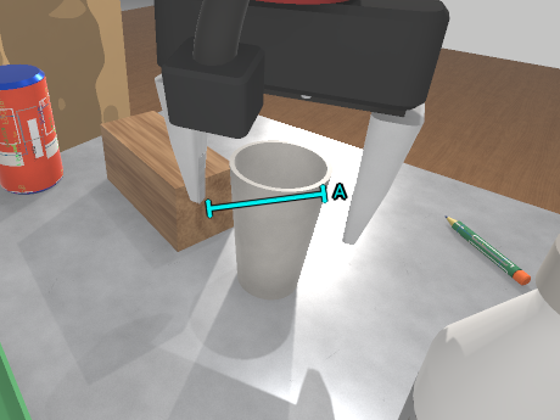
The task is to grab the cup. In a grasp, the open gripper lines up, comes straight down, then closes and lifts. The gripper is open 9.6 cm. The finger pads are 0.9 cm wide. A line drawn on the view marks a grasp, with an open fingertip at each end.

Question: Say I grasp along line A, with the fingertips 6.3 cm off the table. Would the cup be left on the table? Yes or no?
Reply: No
